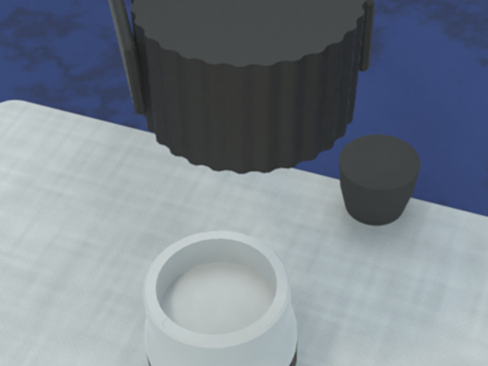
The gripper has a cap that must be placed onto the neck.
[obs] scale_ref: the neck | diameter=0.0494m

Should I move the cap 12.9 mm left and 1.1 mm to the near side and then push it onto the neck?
Yes. It's already straight, so go ahead.
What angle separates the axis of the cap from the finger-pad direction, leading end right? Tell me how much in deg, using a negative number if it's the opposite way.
-2
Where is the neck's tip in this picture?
(216, 284)
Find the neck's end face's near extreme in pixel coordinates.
(218, 343)
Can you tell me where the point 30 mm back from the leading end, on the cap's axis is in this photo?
(247, 2)
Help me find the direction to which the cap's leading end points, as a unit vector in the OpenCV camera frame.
[0.03, 0.68, 0.73]
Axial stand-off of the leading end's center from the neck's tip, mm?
76.0 mm
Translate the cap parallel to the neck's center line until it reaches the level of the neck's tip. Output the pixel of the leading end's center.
(254, 279)
